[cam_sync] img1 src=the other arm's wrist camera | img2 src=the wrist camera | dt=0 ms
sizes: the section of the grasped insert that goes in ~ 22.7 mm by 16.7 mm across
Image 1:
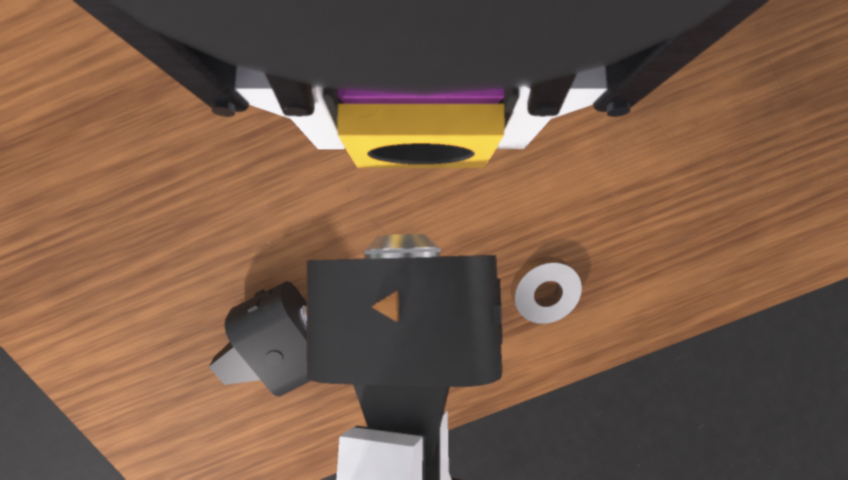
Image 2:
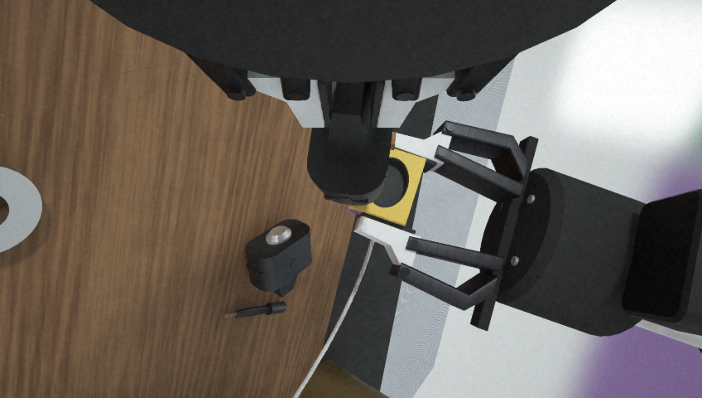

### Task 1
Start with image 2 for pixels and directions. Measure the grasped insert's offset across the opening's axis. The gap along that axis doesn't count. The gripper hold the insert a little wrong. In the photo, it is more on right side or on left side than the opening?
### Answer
Left side
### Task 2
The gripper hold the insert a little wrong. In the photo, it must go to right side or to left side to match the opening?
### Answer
Right side
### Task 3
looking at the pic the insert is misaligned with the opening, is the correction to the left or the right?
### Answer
to the right
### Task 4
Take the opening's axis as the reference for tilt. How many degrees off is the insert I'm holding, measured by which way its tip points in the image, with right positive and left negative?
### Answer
2.2°
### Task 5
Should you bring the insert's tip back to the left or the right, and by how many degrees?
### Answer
The left, 2.2°
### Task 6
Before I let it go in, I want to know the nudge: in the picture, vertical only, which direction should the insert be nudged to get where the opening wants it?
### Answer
Down
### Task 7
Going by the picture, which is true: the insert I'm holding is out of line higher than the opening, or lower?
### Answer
higher
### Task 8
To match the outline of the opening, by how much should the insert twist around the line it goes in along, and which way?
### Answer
Clockwise, 11.1°.
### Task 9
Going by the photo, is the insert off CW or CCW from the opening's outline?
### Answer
It's off 11.1° CCW.
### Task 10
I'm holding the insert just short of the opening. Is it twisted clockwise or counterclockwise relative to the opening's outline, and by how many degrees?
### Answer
Counterclockwise, 11.1 degrees.
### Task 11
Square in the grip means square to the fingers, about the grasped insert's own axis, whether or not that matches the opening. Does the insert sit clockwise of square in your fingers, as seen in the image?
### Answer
Yes
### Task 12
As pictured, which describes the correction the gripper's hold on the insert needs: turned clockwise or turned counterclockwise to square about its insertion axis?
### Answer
It needs to be turned counterclockwise.
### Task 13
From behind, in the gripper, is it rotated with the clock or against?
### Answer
with
